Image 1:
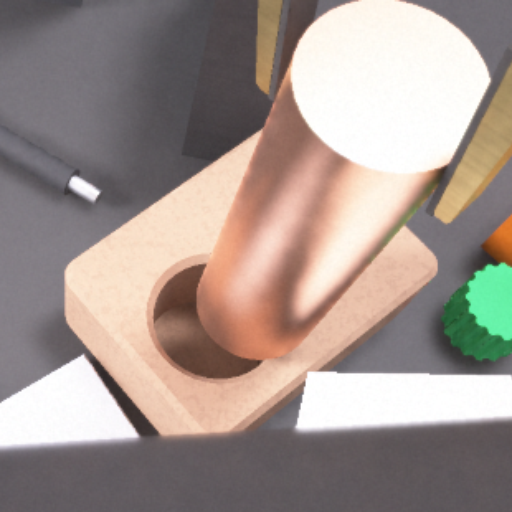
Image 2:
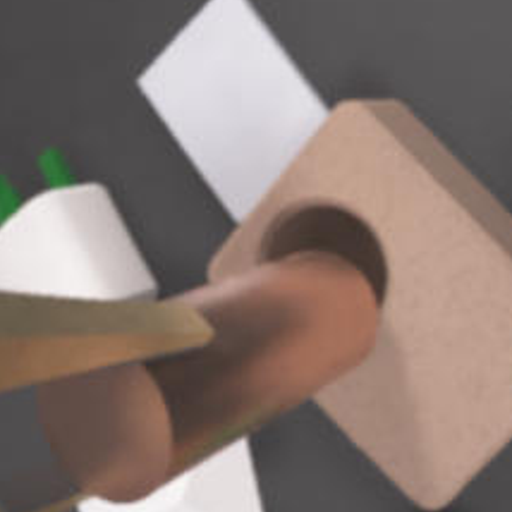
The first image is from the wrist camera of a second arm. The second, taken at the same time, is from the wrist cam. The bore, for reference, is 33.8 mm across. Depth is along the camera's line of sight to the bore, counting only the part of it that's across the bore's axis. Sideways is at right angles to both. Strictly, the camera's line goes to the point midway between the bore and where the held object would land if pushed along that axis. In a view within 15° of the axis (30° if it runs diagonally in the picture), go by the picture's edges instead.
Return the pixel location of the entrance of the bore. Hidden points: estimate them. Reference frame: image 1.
[217, 316]
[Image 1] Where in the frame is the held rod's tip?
[255, 302]
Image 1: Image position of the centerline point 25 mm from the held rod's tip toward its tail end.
[282, 260]
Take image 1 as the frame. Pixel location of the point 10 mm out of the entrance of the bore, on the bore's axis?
[224, 300]
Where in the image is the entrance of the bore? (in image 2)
[322, 274]
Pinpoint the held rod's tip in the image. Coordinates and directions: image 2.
[321, 314]
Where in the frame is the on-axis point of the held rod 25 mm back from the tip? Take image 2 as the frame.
[269, 338]
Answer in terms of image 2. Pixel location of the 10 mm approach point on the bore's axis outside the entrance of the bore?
[304, 280]
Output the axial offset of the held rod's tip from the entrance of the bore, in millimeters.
6
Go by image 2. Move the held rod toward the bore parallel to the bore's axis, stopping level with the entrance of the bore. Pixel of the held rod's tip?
[332, 309]
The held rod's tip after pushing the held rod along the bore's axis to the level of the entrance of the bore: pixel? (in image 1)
[250, 313]
